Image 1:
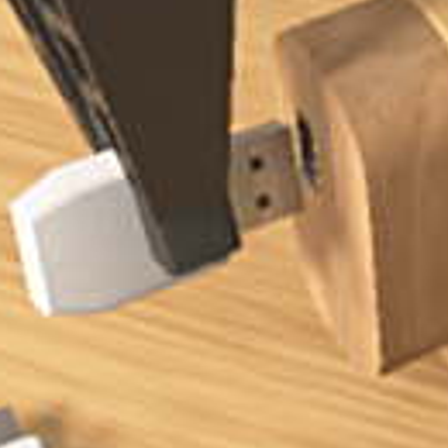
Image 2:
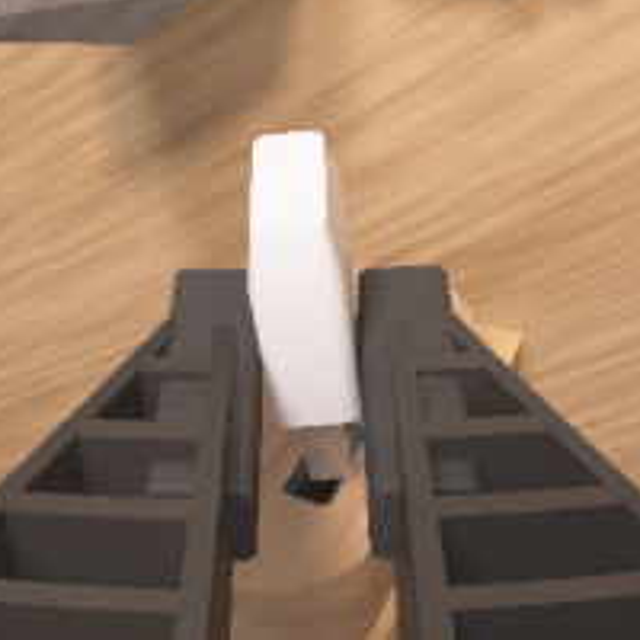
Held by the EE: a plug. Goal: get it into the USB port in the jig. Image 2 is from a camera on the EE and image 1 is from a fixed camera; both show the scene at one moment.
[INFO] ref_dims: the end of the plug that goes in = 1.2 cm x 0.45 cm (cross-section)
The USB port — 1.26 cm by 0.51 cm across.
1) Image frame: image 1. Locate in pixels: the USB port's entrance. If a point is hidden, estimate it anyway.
[307, 151]

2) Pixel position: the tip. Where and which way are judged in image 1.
[290, 164]

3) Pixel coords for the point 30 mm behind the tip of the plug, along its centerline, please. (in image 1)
[76, 242]

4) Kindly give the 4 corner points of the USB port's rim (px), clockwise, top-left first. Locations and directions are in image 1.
[294, 105], [312, 128], [319, 197], [302, 173]

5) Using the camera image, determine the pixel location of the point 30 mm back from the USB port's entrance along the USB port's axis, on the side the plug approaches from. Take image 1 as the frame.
[91, 240]

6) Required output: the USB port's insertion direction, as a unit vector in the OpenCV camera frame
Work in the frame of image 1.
[0.87, -0.32, 0.38]

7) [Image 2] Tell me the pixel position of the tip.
[330, 436]

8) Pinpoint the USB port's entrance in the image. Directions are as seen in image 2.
[326, 459]

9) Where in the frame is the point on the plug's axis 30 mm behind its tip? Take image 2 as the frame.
[296, 228]

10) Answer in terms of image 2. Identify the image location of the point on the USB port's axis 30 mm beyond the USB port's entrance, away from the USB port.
[327, 237]

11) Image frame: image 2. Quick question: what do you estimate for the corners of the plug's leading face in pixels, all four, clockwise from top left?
[308, 397], [349, 393], [353, 478], [309, 482]

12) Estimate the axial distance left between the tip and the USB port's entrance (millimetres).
2.5 mm

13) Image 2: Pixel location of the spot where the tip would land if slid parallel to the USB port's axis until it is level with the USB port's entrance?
[329, 453]

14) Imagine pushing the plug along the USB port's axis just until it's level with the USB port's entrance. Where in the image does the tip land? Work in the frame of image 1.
[307, 157]

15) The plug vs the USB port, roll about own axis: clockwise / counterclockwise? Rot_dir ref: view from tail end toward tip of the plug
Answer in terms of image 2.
Counterclockwise

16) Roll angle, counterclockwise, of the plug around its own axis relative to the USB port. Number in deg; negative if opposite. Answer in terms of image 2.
23

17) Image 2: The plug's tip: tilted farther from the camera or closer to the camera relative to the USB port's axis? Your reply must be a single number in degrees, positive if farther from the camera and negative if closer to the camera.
5

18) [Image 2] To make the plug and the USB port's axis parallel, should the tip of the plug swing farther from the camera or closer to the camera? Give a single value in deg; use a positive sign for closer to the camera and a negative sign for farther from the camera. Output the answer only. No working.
5

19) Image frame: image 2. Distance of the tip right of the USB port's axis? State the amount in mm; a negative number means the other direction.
0.3

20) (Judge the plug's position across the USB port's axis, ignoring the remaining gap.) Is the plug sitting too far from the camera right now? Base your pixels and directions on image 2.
Yes

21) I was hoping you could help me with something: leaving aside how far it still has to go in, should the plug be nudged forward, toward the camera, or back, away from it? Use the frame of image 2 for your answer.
forward

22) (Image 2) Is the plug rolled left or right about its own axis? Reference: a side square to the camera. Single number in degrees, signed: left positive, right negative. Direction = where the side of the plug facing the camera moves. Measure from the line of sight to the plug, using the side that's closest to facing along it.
6

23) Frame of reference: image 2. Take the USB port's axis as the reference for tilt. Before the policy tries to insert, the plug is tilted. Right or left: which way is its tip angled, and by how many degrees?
Right, 6 degrees

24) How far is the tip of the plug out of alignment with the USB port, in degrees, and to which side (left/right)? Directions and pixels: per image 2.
6 degrees, right
